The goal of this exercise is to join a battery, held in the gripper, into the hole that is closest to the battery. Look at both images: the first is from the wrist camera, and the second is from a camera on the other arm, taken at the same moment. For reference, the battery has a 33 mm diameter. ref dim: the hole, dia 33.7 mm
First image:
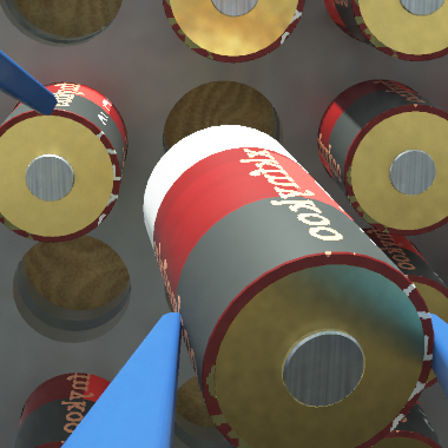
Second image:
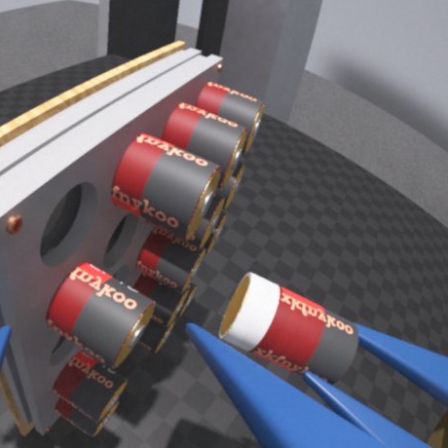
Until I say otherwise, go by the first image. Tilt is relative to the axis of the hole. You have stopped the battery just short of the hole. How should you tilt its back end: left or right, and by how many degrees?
Left, 9°
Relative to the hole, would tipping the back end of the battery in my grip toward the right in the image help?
No
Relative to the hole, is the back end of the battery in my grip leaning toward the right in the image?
Yes
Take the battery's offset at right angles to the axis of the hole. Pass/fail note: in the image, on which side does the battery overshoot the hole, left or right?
Left
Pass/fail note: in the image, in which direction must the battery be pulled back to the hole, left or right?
Right
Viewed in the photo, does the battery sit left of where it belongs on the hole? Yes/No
Yes
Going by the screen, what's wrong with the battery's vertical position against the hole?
It's high
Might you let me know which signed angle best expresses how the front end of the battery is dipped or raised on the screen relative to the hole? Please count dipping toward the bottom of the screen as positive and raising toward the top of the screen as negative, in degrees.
-4°
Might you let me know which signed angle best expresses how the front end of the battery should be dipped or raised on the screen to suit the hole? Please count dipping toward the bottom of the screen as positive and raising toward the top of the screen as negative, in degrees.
+4°
